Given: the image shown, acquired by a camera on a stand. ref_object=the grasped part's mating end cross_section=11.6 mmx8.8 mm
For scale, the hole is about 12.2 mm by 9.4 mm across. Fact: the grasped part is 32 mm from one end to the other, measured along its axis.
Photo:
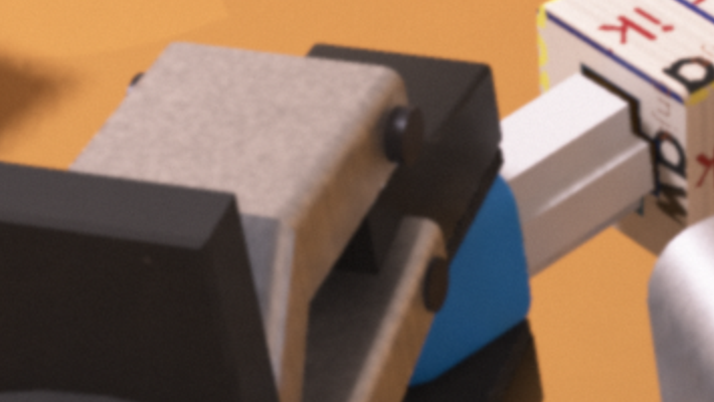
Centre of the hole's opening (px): (612, 139)
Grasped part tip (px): (611, 138)
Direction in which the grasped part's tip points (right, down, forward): [0.75, -0.46, 0.47]
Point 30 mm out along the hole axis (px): (345, 287)
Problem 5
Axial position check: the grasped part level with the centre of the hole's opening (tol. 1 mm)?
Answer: Yes
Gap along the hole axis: 0.6 mm
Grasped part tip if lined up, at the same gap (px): (607, 142)
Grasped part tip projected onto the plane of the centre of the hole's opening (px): (616, 136)
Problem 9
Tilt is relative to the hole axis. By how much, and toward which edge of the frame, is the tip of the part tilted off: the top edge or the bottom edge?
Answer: 3° toward the top edge
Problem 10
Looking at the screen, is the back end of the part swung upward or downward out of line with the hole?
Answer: downward
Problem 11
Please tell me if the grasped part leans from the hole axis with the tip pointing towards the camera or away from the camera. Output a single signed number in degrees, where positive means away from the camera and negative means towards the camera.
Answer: -3
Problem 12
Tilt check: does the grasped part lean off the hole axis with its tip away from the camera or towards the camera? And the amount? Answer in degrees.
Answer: Towards, 3°
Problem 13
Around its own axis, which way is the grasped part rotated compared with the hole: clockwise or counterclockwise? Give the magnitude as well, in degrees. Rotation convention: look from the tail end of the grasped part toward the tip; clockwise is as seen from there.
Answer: Counterclockwise, 1°
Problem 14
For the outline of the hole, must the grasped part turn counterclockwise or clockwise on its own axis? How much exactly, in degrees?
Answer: Clockwise, 1°
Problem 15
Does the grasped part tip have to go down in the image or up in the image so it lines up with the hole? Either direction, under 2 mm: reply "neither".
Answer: neither
